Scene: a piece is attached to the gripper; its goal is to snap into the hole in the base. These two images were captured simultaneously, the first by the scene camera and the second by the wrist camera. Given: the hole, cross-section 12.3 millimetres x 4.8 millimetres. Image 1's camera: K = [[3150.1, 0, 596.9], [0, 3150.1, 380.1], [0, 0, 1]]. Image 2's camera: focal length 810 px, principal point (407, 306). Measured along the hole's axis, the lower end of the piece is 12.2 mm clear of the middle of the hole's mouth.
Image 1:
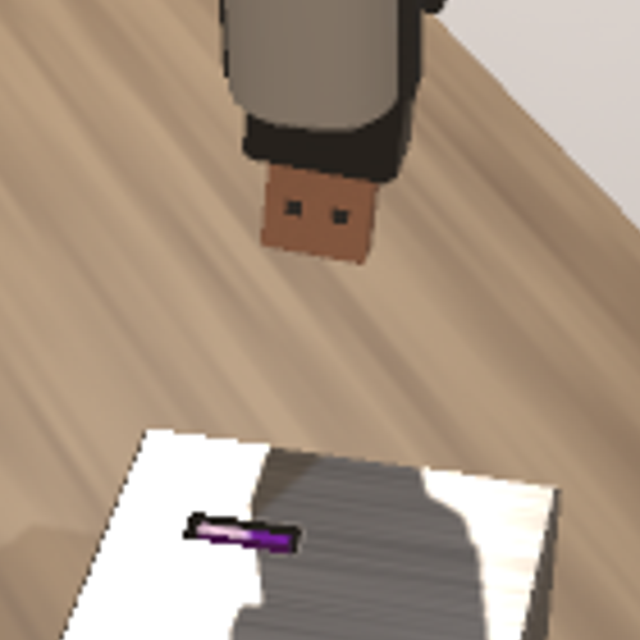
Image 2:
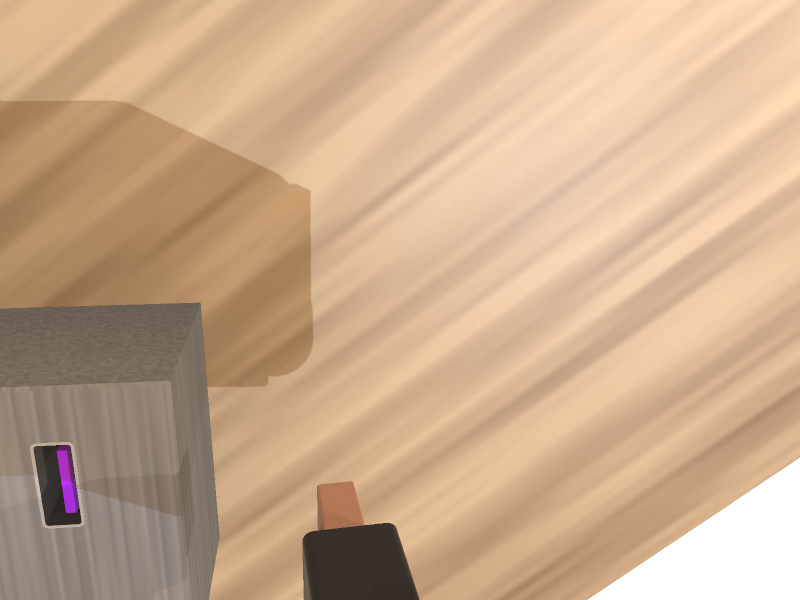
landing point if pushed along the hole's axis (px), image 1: (313, 335)
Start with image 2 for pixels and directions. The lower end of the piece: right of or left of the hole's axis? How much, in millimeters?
right, 35.3 mm
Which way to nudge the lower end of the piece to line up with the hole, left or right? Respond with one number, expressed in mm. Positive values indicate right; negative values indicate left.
-35.3
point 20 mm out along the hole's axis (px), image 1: (244, 381)
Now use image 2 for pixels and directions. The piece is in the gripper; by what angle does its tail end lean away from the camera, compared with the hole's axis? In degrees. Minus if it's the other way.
1
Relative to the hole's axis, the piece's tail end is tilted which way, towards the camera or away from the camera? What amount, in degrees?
away, 1°
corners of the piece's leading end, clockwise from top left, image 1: (268, 228), (372, 247), (364, 266), (259, 246)
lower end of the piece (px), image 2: (335, 522)
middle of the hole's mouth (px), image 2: (58, 485)
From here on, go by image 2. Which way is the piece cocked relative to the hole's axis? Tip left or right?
left
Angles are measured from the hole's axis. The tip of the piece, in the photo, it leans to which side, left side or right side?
left
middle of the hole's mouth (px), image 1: (242, 533)
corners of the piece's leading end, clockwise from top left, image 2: (316, 483), (353, 479), (353, 559), (318, 563)
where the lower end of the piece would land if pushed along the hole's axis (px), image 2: (332, 471)
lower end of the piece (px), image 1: (316, 247)
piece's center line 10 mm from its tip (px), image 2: (346, 575)
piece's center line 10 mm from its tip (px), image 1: (324, 169)
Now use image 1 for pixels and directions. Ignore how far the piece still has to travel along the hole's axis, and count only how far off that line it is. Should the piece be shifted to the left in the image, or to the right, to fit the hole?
It should be shifted to the left.
